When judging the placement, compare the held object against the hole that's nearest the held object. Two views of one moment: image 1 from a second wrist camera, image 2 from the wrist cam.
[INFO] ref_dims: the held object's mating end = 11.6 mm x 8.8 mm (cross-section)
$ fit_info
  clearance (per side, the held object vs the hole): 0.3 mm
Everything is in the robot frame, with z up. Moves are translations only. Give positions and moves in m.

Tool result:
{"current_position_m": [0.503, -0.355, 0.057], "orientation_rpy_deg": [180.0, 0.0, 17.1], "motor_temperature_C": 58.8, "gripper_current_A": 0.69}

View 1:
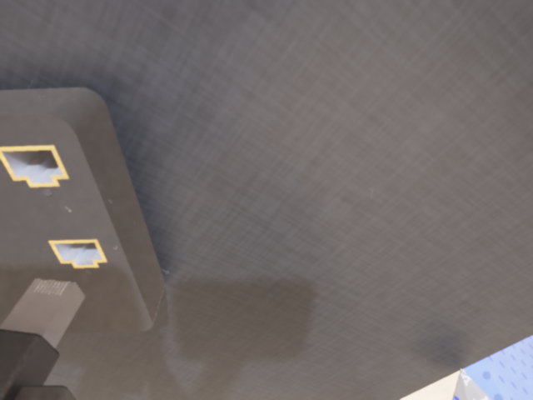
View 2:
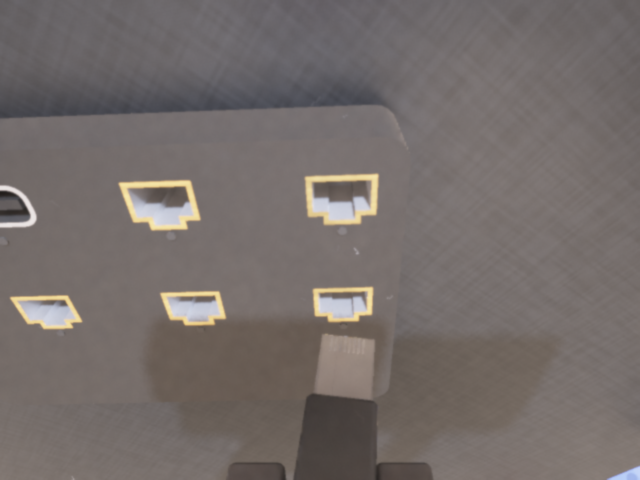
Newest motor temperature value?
58.8 C
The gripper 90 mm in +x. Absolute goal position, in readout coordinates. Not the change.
[0.593, -0.355, 0.057]
